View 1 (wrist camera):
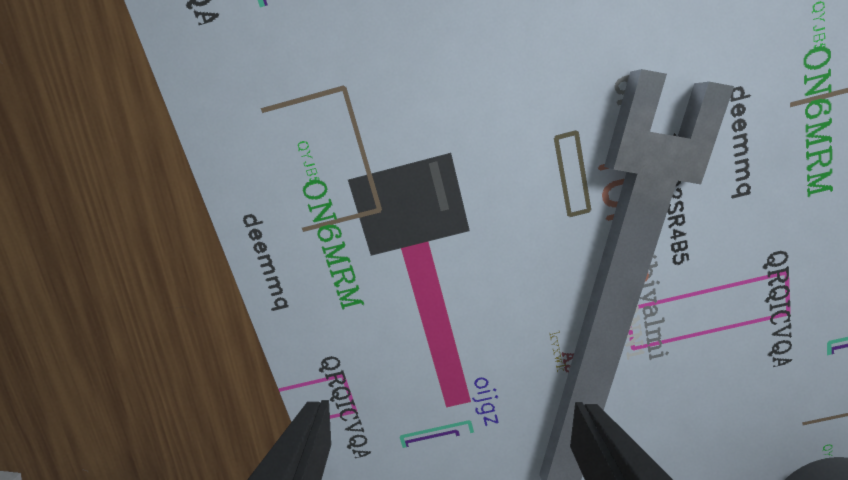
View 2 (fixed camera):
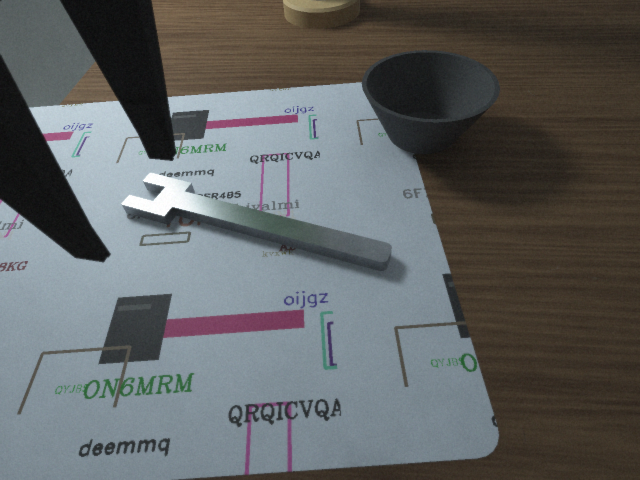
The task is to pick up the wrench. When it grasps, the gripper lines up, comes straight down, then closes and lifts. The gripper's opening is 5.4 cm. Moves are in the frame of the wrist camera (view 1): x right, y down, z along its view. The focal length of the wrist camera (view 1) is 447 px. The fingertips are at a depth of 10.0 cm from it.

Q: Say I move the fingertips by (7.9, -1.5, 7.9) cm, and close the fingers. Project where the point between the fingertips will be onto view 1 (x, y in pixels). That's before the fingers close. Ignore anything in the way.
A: (636, 305)

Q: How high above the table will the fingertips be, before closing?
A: 1.4 cm

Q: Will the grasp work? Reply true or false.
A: false
